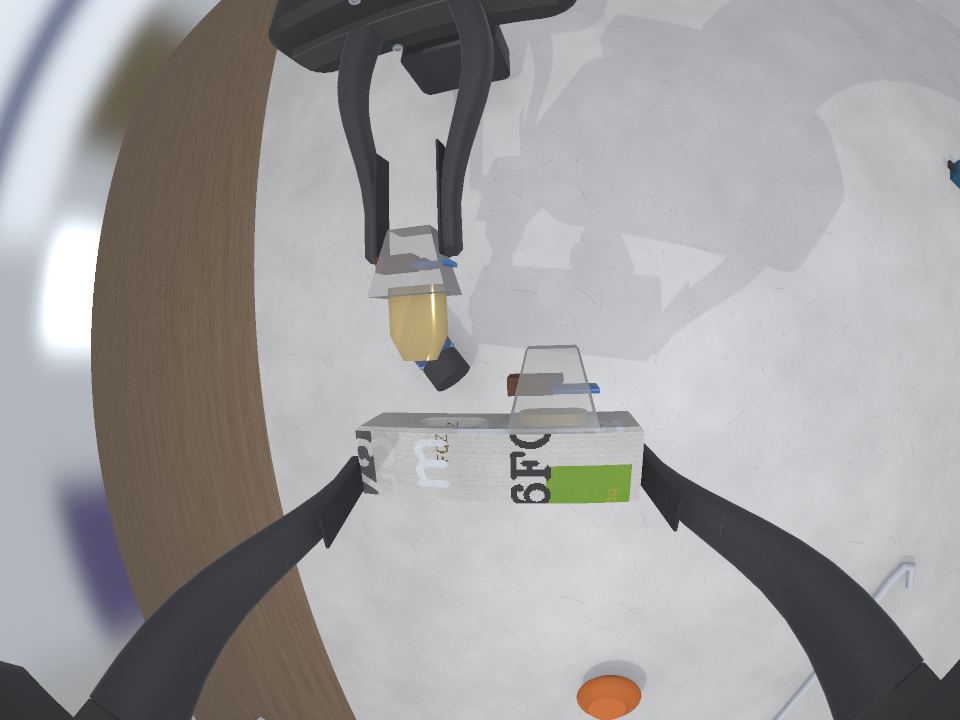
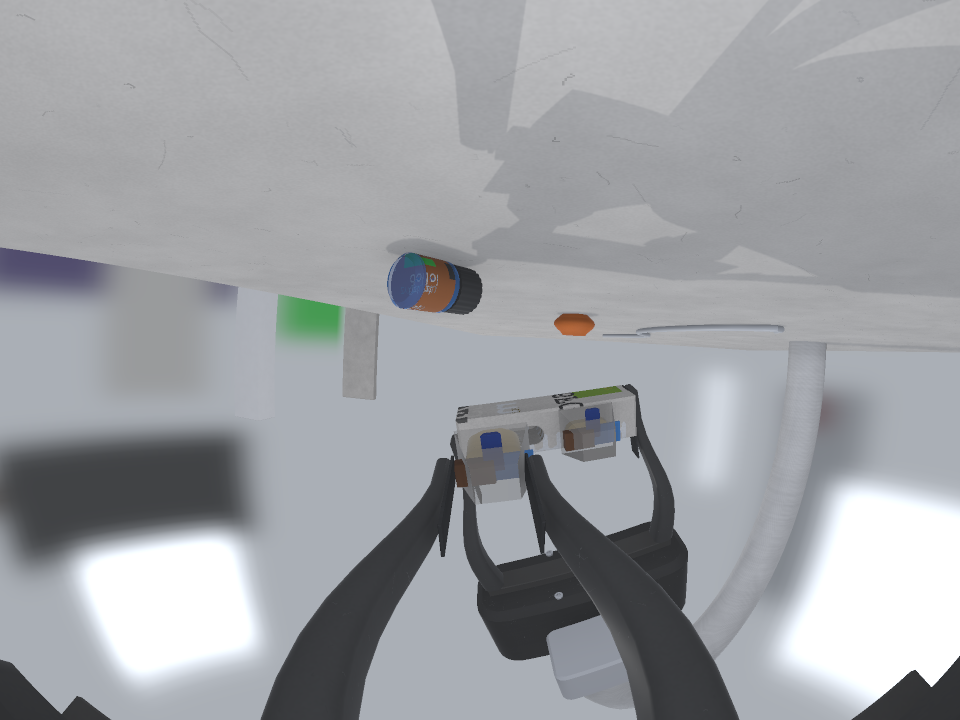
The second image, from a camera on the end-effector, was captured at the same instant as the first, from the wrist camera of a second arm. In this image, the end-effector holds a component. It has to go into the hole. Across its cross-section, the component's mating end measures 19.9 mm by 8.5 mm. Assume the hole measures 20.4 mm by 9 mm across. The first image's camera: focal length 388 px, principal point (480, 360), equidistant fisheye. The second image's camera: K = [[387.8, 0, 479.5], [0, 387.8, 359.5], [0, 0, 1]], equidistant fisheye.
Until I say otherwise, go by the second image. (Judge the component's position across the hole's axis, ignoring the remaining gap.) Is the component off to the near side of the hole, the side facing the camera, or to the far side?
near
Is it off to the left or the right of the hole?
left
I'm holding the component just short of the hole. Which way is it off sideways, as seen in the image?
Left.
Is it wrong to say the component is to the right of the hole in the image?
Yes
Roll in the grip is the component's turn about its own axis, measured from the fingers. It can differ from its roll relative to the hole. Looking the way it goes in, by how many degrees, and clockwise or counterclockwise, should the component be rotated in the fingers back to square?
It should be rotated 5° clockwise back to square.
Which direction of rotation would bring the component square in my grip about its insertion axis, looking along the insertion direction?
Clockwise
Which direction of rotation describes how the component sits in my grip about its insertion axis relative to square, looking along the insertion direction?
Counterclockwise
